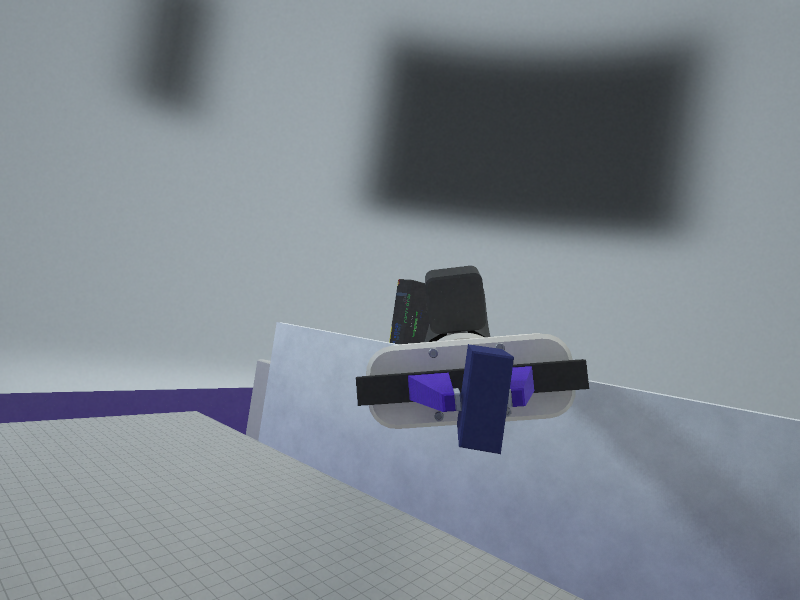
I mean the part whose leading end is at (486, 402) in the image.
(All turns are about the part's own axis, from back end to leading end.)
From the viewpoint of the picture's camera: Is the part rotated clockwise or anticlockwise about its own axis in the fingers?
clockwise
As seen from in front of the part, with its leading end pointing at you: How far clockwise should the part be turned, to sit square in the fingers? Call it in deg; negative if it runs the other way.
-13
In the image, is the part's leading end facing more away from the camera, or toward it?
toward
